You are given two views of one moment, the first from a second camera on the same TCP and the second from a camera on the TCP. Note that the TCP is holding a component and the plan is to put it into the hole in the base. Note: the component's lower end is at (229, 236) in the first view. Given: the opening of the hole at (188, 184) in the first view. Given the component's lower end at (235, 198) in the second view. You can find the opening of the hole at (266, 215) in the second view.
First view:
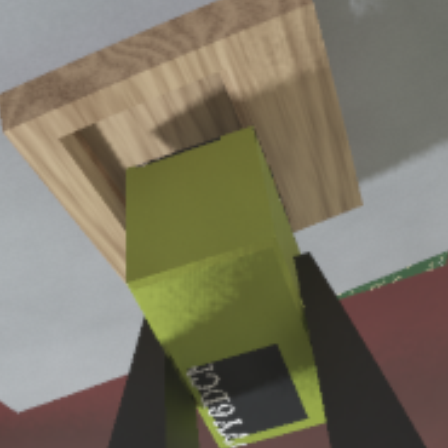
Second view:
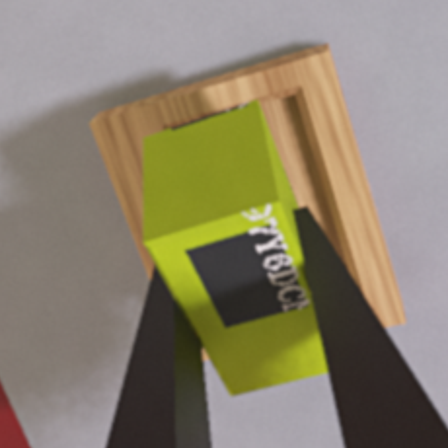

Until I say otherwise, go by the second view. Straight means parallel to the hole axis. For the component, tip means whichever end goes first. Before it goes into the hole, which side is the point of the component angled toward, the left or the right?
It's angled toward the left.
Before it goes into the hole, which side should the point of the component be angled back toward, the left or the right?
It should be angled back toward the right.
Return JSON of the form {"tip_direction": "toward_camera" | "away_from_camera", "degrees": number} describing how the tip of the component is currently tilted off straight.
{"tip_direction": "toward_camera", "degrees": 15.1}
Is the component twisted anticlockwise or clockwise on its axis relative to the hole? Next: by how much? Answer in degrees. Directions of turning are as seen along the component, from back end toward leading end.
Anticlockwise, 0.5 deg
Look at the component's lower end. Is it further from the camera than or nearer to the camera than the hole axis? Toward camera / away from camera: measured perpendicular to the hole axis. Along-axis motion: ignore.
Nearer
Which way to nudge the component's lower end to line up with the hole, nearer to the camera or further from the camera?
Further
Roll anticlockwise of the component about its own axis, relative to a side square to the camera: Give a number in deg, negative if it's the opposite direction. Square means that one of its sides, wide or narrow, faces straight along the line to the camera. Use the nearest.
+12.0
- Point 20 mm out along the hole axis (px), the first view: (218, 274)
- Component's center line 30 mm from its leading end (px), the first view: (245, 354)
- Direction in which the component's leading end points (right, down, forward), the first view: [0.00, -0.62, 0.78]
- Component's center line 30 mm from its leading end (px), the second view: (251, 307)
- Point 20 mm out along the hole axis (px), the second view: (258, 256)
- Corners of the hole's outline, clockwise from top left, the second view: (174, 131), (294, 96), (355, 297), (241, 320)
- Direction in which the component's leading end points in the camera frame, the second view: [0.00, -0.62, 0.78]
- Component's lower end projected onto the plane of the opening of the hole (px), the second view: (240, 183)
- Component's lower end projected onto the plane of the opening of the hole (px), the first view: (216, 200)
